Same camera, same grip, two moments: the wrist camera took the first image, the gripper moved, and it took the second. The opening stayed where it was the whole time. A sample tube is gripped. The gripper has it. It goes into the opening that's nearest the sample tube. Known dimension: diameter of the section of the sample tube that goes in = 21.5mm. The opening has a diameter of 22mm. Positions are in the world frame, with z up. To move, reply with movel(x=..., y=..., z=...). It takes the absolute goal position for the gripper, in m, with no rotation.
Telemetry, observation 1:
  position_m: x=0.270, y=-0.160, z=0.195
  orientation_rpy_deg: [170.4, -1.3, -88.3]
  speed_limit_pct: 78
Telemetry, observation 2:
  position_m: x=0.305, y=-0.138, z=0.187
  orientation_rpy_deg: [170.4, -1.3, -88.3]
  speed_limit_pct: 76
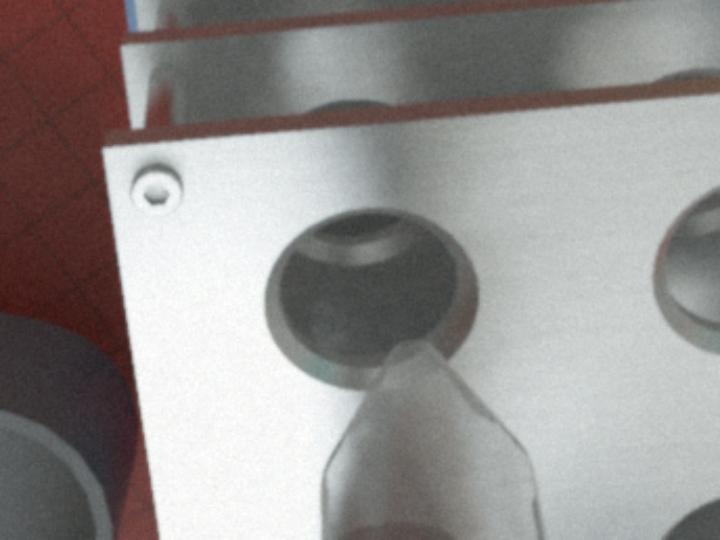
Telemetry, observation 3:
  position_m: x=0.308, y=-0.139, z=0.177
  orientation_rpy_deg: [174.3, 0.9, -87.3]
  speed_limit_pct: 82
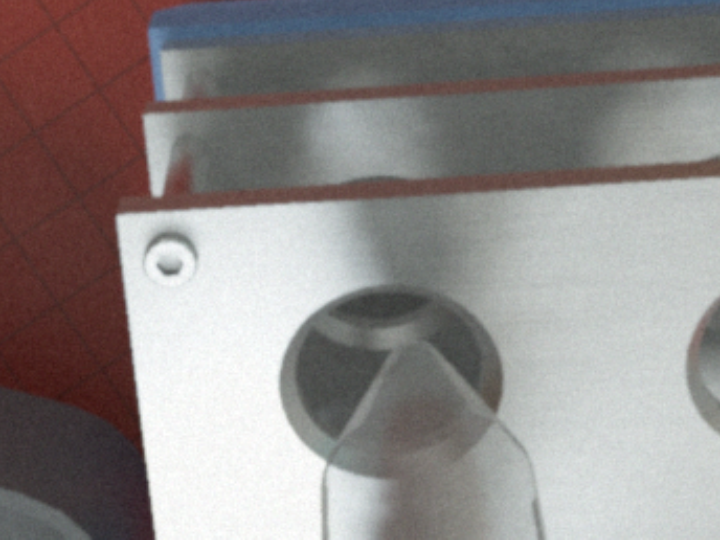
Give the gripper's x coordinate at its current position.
0.308
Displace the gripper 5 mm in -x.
movel(x=0.303, y=-0.139, z=0.177)
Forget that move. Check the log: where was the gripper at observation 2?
x=0.305, y=-0.138, z=0.187
